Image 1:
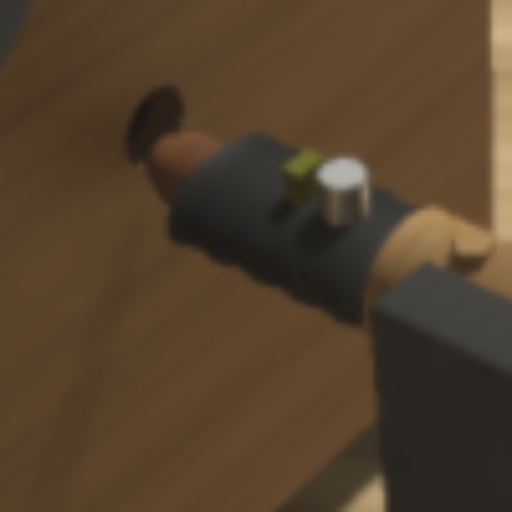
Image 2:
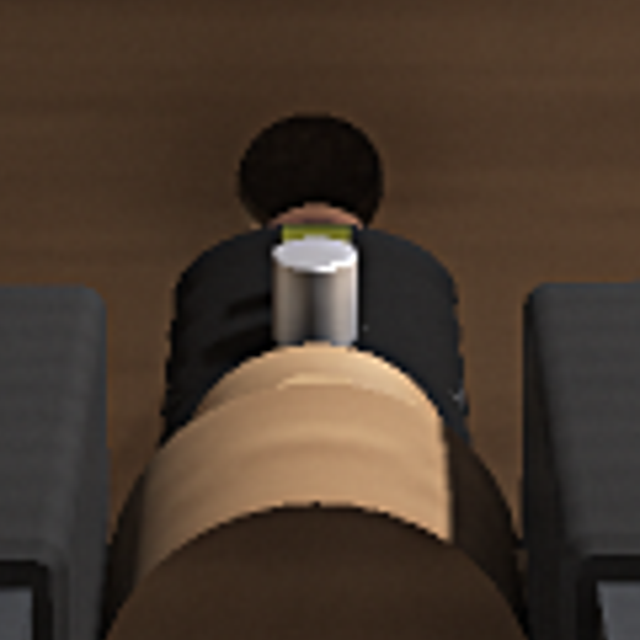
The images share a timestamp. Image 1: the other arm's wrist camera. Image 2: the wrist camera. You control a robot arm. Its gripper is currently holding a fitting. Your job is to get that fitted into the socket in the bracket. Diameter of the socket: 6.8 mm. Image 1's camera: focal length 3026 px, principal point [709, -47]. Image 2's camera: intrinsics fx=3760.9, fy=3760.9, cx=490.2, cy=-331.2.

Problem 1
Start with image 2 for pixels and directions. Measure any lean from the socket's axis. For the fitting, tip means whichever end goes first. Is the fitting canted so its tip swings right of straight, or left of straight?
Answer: Right

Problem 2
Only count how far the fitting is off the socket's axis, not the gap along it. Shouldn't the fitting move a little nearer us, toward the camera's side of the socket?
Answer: Yes

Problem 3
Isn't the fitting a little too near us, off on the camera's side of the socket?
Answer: No

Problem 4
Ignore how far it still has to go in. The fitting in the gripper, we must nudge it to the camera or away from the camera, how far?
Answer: To the camera, 3.2 mm.
